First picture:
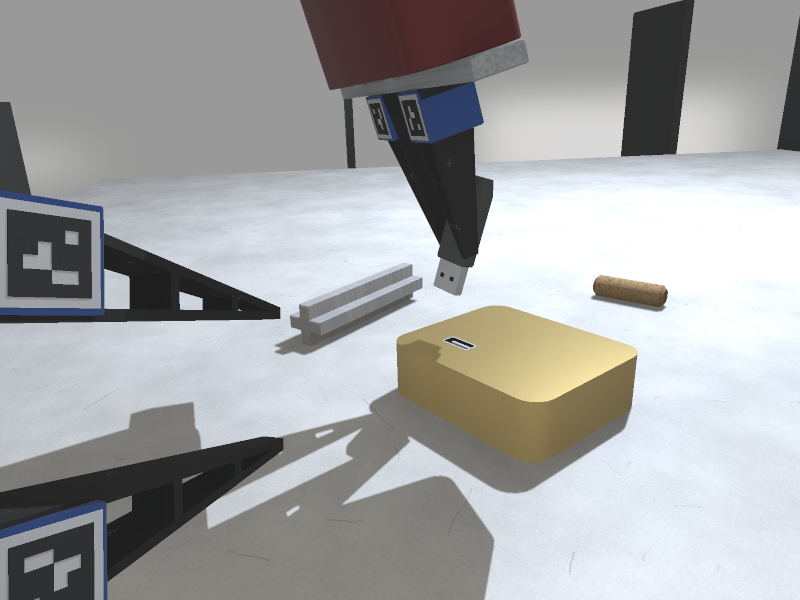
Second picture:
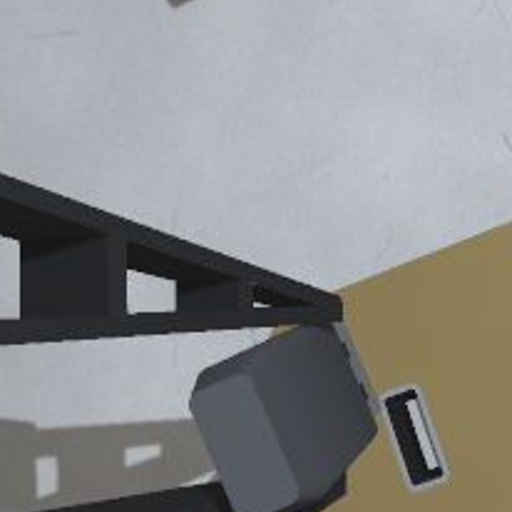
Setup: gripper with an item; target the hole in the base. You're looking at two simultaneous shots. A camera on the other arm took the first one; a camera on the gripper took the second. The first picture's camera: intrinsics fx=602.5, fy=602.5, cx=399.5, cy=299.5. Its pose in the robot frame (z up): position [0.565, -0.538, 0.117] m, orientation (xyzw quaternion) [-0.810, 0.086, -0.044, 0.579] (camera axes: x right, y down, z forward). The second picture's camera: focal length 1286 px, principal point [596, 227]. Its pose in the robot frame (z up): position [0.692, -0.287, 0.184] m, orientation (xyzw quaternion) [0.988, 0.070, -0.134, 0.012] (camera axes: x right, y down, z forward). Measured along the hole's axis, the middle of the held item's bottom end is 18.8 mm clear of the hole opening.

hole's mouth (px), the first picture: [459, 343]
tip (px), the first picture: [446, 290]
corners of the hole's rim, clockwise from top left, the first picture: [444, 340], [452, 337], [475, 346], [466, 349]
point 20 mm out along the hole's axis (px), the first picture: [459, 295]
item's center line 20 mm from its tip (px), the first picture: [460, 242]
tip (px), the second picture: [346, 371]
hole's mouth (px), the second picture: [413, 437]
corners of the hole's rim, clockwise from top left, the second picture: [383, 399], [414, 387], [444, 475], [412, 486]
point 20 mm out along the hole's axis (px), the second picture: [346, 464]
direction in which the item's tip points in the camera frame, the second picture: [-0.01, -0.03, 1.00]
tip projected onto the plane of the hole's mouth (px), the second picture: [409, 356]
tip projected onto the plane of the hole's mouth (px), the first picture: [447, 333]
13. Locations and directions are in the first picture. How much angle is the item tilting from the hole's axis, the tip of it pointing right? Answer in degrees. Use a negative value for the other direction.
-15.0
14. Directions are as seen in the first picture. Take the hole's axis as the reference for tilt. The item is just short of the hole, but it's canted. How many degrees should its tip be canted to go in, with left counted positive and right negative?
-15.0°
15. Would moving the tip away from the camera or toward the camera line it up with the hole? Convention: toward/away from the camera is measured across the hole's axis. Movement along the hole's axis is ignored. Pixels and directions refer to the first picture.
toward
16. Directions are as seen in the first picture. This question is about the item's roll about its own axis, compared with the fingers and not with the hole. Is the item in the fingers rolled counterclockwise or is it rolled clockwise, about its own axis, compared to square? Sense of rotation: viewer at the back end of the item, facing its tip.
counterclockwise
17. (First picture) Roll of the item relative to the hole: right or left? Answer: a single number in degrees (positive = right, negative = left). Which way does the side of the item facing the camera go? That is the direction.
2.6
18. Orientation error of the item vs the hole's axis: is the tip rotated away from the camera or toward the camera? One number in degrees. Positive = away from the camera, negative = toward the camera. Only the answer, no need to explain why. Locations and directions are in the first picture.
-5.2
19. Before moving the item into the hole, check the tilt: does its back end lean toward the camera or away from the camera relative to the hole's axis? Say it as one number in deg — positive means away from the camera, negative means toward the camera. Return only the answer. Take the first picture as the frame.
5.2
